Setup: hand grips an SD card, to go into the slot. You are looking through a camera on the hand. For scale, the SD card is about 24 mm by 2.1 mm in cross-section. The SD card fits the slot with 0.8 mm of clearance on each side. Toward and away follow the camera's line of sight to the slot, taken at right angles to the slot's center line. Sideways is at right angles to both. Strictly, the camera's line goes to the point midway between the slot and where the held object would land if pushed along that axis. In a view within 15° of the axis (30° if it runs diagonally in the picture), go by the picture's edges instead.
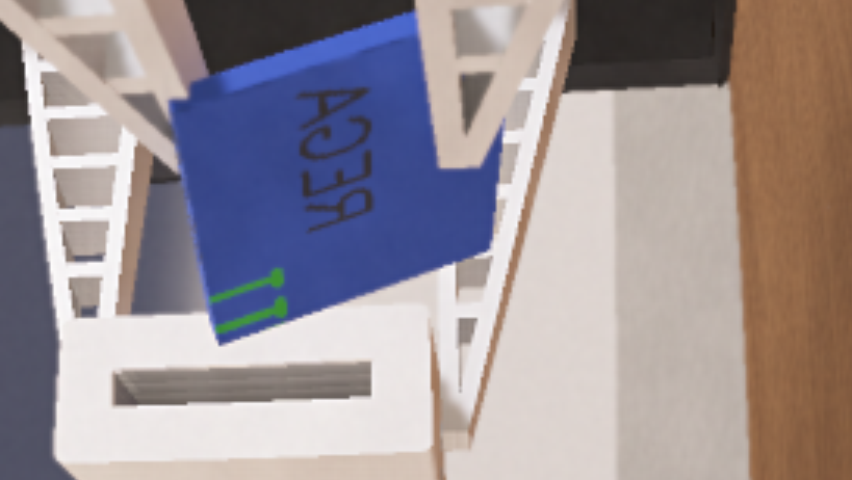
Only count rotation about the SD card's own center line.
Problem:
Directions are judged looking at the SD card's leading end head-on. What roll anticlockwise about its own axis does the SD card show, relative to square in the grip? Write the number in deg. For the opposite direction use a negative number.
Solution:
-22
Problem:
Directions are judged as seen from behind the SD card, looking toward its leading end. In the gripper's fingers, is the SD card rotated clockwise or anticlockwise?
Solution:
Anticlockwise
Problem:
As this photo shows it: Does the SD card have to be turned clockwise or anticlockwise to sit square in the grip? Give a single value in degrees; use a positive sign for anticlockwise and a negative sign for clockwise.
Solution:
-22
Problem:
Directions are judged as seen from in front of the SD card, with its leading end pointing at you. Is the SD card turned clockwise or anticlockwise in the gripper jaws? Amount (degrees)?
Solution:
Clockwise, 22°
